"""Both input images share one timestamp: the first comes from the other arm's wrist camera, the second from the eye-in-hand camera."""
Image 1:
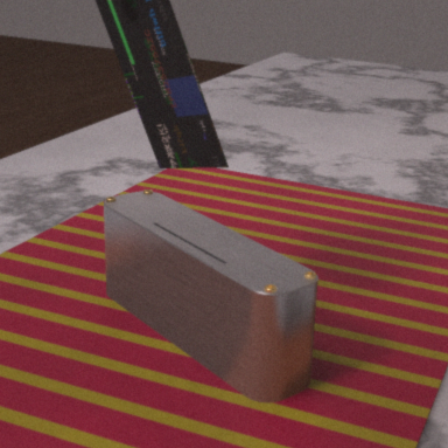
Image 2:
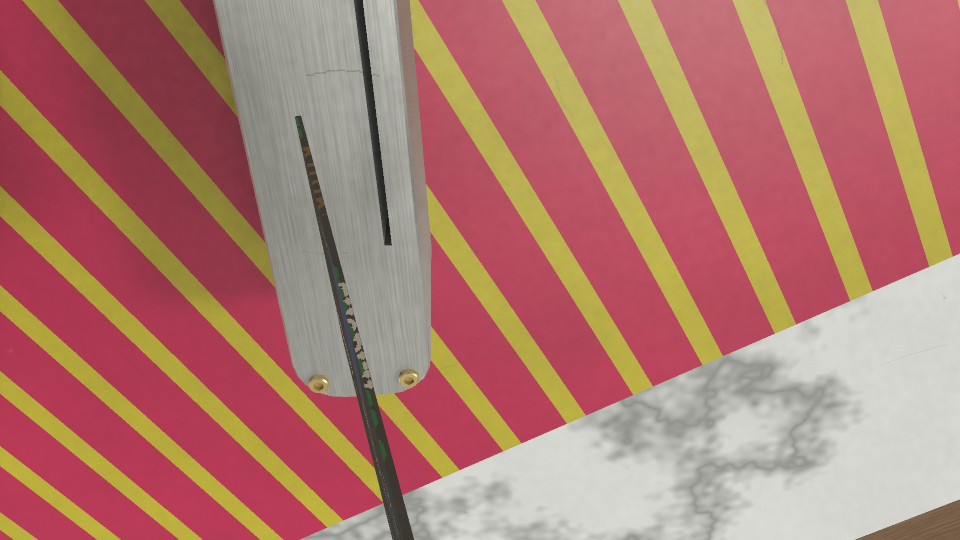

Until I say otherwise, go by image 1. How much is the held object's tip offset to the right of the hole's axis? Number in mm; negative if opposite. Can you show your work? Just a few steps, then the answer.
Tip at (192, 167), hole at (187, 242)
Gap along the axis ≈ 30.4 mm
Pushed straight in, it lands at (191, 233)
Its miss has a component of 3.6 px to the right
Scale that way ≈ 2.3 px/mm
Offset = 3.6 / 2.3 = 1.6 mm
Answer: +1.6
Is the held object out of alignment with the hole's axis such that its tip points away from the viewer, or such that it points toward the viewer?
toward
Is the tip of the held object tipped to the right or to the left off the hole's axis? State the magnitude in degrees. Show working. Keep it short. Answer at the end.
Tip at (192, 167)
50 mm back along its center line: (150, 55)
If it were straight, that would be at (193, 51)
The difference has a component of 43.0 px to the left
At about 2.47 px/mm, that's 43.0 / 2.47 = 17.4 mm
Its back end leans asin(17.4 / 50) = 20° that way, so its tip points to the right
Answer: 20° right
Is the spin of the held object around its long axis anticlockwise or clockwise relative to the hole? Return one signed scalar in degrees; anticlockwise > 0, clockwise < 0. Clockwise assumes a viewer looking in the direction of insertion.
0
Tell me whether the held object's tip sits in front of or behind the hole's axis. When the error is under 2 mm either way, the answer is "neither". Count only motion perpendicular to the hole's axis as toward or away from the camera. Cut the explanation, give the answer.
behind
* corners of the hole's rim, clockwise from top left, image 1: (152, 223), (155, 223), (226, 262), (223, 263)
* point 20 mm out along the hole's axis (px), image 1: (188, 198)
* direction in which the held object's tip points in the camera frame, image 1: [0.30, 0.90, 0.31]
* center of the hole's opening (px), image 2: (373, 124)
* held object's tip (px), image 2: (324, 244)
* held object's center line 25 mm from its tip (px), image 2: (355, 363)
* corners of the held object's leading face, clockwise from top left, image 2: (296, 123), (302, 122), (346, 335), (341, 336)
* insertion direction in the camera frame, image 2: [-0.05, -0.56, 0.83]
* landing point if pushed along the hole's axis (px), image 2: (341, 161)
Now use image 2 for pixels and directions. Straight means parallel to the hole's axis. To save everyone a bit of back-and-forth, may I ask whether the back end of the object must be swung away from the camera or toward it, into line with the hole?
Toward
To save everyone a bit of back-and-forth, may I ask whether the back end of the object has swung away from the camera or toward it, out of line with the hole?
Away
